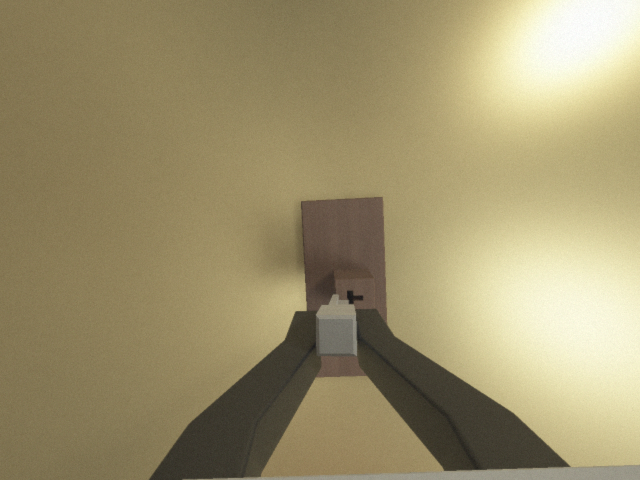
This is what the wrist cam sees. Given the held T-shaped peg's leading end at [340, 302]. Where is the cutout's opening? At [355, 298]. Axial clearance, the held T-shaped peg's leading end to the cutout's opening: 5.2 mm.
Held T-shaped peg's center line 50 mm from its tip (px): [338, 317]
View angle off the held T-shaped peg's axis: 6.7°
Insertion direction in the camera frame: [0.03, -0.08, 1.00]
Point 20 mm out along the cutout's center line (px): [358, 309]
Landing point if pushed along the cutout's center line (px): [340, 299]
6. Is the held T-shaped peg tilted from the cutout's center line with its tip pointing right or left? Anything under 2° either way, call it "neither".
neither
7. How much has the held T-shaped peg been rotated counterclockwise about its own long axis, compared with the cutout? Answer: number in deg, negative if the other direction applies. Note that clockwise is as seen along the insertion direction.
-1.4
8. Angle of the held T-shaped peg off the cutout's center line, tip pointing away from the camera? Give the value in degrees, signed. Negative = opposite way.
+9.9
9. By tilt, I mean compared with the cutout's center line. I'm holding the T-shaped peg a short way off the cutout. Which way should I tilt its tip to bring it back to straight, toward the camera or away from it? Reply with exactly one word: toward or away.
toward
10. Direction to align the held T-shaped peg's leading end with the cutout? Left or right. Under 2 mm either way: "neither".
Right
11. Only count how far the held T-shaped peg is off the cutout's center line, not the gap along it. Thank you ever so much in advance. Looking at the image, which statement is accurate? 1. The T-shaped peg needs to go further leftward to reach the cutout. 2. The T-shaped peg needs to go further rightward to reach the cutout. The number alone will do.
2
